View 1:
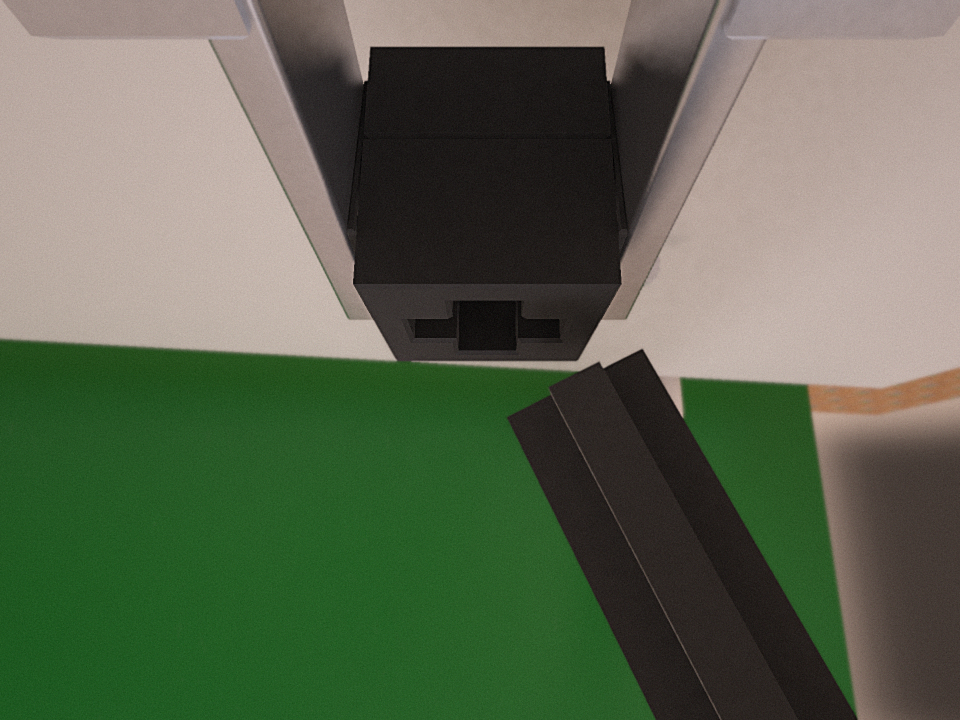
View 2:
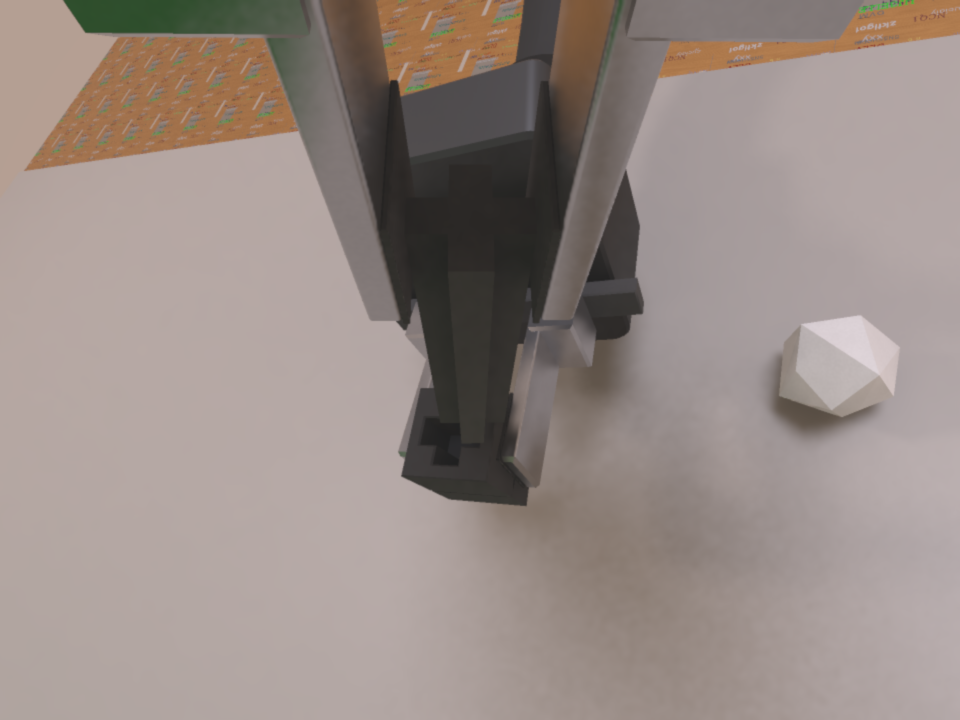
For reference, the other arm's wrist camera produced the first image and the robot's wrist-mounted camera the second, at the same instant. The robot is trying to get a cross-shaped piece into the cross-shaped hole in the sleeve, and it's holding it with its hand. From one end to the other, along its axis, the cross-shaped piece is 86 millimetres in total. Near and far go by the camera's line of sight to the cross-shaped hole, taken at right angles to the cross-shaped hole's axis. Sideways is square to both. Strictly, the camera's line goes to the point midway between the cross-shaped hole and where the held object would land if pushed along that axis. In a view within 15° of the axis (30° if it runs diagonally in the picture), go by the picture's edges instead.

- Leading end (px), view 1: [574, 386]
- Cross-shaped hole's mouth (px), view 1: [487, 331]
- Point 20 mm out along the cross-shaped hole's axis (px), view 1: [487, 489]
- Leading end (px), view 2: [472, 412]
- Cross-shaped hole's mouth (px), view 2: [450, 431]
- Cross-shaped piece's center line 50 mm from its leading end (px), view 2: [471, 332]
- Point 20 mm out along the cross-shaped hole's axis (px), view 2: [416, 407]
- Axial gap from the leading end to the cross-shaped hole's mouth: 8 mm
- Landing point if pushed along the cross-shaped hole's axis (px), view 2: [484, 422]
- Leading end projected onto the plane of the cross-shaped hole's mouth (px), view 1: [571, 323]
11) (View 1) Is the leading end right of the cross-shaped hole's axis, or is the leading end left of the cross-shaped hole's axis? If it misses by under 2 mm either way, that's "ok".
Right
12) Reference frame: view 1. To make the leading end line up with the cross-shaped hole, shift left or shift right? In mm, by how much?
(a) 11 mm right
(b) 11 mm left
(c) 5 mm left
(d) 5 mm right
b
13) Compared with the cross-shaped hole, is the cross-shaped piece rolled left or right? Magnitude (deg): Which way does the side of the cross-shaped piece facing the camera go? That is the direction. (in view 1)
Left, 10°
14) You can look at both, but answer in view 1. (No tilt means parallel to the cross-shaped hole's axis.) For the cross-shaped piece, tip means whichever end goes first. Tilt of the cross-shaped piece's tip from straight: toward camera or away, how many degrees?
Toward, 2°
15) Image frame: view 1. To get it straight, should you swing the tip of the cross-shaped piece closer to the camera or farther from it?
farther
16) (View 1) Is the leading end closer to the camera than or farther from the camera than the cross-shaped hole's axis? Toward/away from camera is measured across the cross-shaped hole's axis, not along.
Closer
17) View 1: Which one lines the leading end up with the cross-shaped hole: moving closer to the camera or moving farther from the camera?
Farther
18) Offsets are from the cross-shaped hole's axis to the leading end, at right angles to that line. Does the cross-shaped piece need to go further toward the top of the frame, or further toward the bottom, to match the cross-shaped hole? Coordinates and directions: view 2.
Further toward the bottom
